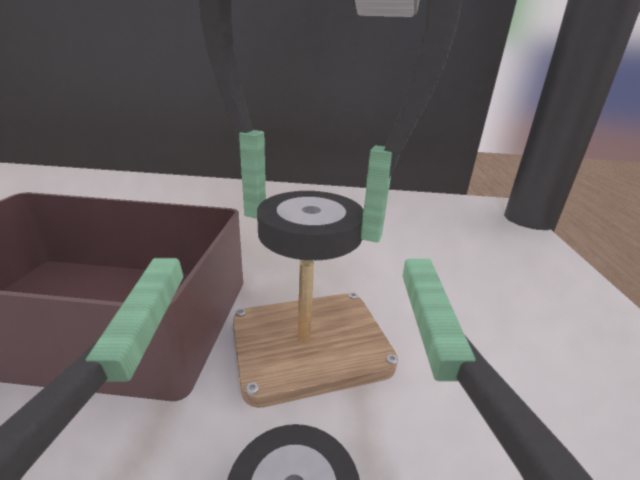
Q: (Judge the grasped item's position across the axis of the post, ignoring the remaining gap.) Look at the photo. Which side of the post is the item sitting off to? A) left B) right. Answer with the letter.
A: B
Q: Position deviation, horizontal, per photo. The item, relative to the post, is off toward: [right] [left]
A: Right
